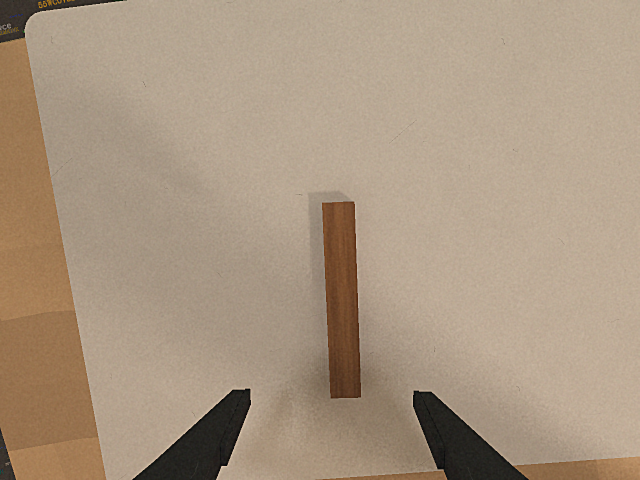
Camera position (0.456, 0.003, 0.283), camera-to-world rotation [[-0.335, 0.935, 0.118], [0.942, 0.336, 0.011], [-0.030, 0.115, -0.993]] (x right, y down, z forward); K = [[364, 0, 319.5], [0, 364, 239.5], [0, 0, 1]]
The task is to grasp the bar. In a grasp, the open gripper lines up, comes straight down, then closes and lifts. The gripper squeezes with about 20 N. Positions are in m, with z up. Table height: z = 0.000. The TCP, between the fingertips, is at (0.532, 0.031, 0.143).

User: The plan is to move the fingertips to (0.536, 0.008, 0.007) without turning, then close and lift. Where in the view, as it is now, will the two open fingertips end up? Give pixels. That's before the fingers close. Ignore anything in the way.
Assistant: (259, 297) and (343, 297)

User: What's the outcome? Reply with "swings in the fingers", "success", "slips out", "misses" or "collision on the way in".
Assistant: collision on the way in

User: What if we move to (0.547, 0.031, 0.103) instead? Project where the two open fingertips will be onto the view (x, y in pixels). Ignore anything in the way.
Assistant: (258, 381) and (384, 382)

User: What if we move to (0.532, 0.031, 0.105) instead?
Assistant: (266, 357) and (395, 358)

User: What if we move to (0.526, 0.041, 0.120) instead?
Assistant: (285, 365) and (426, 367)

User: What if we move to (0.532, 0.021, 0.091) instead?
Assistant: (254, 339) and (374, 340)

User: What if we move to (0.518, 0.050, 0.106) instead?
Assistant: (311, 345) and (442, 346)

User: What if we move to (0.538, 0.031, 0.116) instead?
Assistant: (258, 378) and (395, 380)

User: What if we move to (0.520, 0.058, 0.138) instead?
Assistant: (322, 385) and (480, 387)

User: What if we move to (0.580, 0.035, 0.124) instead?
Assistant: (234, 467) and (373, 470)
